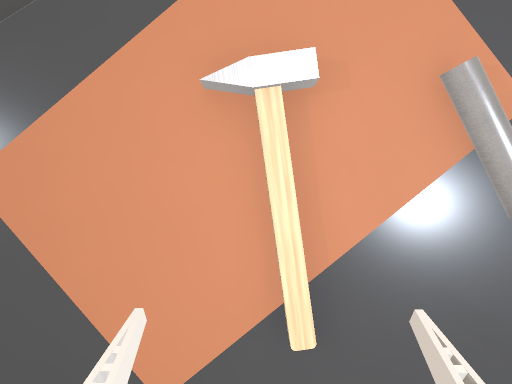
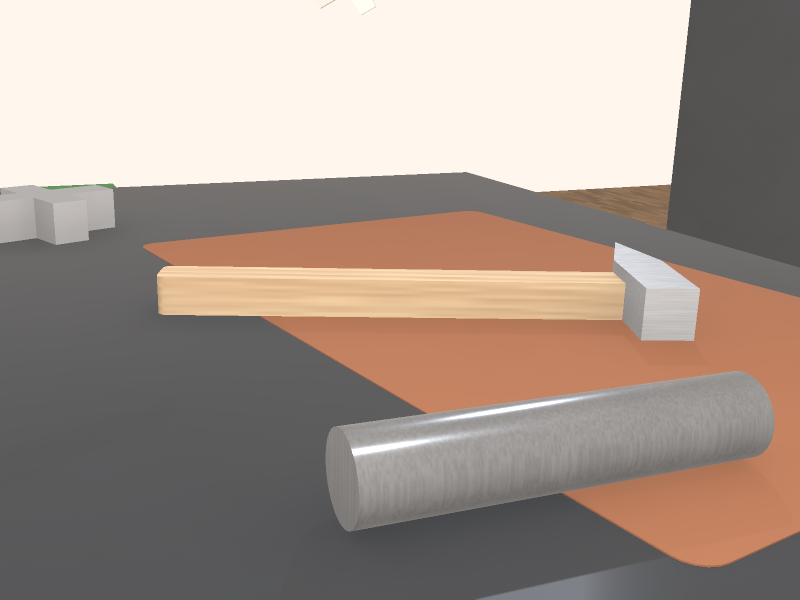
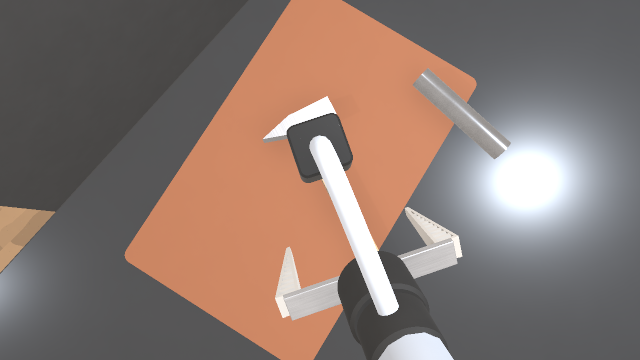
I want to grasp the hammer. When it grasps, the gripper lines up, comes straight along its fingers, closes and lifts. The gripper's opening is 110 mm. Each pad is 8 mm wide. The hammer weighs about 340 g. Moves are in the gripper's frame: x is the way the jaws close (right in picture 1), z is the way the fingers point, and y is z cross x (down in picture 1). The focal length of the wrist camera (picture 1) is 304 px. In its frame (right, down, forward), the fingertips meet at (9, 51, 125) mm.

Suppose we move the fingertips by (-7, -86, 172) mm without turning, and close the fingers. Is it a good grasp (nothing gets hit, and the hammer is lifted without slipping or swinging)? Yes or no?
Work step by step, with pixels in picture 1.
Open fingertips: (185, 35) and (334, 36)
Their height above the table: 28 mm
Way in: clear.
Between the pads: nothing. They close 6 mm to the side of it.
Answer: No

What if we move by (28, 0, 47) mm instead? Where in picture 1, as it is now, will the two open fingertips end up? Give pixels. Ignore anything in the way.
(223, 238) and (425, 239)

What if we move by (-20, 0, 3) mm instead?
(99, 307) and (362, 308)

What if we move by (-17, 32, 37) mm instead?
(145, 292) and (338, 293)
